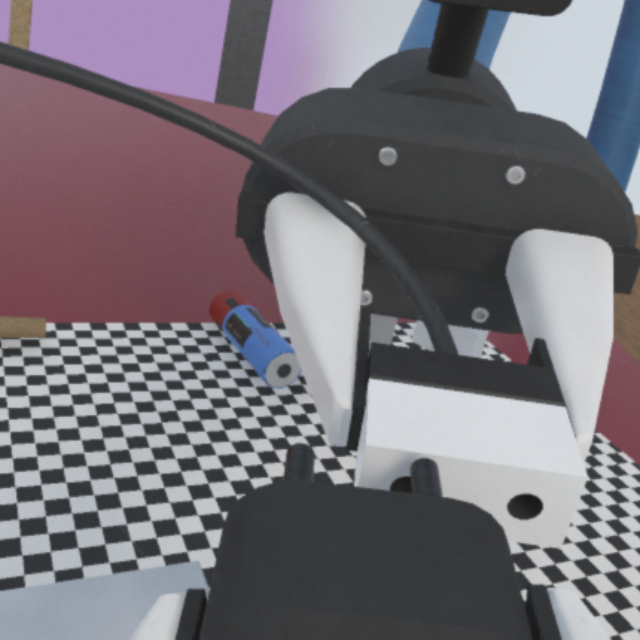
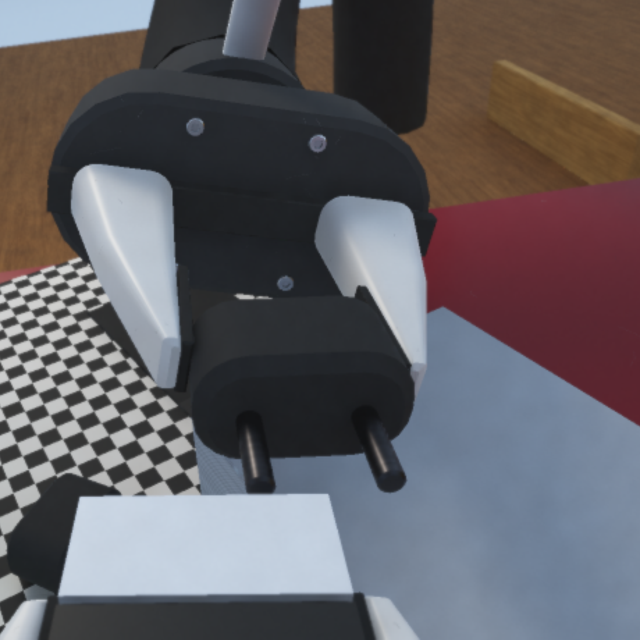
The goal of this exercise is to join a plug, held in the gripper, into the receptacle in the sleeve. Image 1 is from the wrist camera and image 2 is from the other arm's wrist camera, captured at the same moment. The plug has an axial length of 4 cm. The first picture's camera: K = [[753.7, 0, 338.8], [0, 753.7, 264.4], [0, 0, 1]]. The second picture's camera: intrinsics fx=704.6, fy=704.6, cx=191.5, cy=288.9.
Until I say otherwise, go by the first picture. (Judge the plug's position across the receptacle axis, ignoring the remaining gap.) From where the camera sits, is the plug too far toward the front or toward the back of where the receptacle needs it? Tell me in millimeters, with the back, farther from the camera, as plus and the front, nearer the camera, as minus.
-10.4 mm
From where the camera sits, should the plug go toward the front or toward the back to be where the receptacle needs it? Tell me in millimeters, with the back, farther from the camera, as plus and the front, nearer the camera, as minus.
+10.4 mm
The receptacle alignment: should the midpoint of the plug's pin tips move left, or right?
Right
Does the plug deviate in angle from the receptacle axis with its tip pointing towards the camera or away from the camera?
Away
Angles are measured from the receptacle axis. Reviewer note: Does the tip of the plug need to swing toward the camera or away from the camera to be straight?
The tip needs to swing 3° toward the camera.
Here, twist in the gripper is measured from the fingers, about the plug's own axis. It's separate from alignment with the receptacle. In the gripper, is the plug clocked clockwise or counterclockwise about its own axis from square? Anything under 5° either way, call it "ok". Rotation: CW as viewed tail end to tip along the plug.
Clockwise
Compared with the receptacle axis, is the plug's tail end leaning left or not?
No
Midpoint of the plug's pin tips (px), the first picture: (362, 459)
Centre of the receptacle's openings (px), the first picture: (466, 498)
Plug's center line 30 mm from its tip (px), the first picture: (366, 626)
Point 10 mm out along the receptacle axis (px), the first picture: (472, 547)
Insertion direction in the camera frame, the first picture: [0.07, -0.46, 0.89]
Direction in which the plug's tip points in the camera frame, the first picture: [0.01, -0.41, 0.91]
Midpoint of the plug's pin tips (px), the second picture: (327, 487)
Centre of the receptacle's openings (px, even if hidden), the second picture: (204, 538)
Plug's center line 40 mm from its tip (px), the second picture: (283, 340)
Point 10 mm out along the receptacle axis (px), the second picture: (203, 492)
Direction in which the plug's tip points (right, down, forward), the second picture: [0.04, 0.46, -0.89]
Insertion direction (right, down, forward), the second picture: [-0.01, 0.41, -0.91]
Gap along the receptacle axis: 0.25 cm
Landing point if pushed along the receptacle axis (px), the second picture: (330, 498)
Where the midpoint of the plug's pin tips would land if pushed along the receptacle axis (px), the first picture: (363, 448)
